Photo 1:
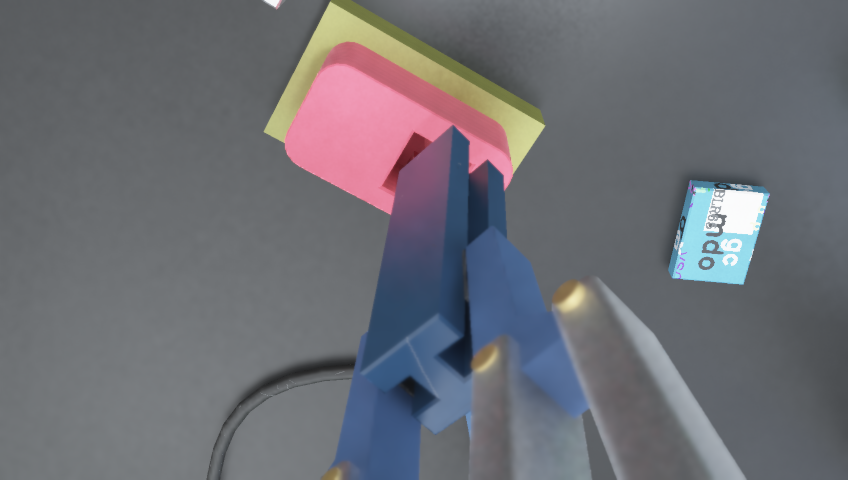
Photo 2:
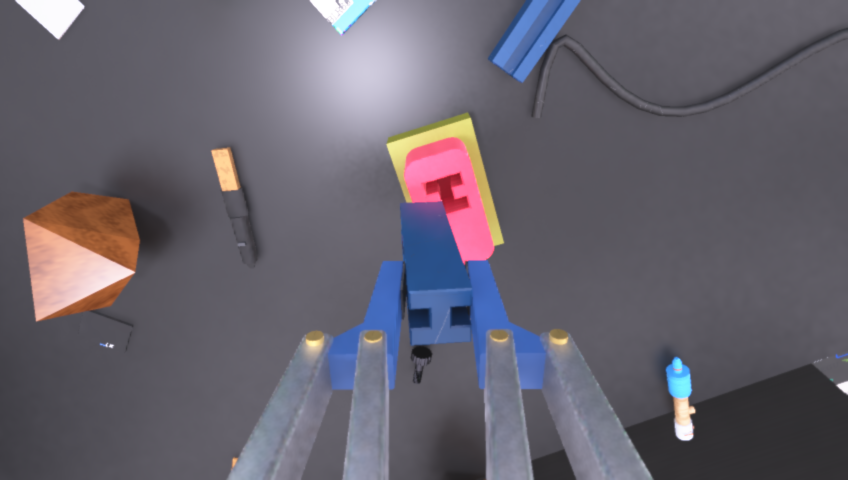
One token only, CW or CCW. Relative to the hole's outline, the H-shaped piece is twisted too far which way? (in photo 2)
CW
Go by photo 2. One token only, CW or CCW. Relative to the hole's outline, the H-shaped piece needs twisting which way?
CCW
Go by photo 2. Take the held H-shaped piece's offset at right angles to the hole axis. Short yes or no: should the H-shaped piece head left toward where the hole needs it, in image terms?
No
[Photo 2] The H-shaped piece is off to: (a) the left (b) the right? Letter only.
a
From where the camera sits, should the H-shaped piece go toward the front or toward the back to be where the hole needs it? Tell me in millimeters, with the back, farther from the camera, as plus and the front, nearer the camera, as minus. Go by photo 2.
-2.4 mm
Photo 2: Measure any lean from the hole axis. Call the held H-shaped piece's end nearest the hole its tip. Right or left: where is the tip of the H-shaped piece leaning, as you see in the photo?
left
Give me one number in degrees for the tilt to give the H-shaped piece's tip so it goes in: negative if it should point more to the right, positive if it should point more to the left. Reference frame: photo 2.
-4°
